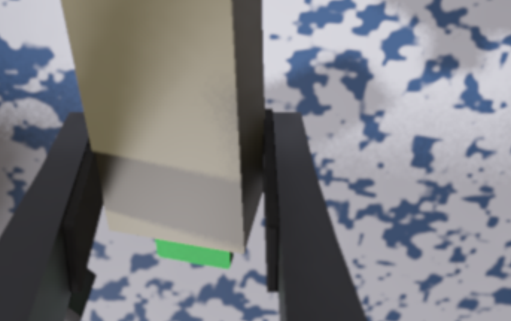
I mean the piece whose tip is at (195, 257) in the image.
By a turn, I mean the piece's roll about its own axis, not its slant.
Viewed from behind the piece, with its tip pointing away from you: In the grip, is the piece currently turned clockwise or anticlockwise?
clockwise

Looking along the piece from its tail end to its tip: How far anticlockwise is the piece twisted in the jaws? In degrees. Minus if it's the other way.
-14

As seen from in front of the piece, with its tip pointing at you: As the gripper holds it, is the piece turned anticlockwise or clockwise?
anticlockwise

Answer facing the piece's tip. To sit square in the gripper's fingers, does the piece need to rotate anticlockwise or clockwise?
clockwise
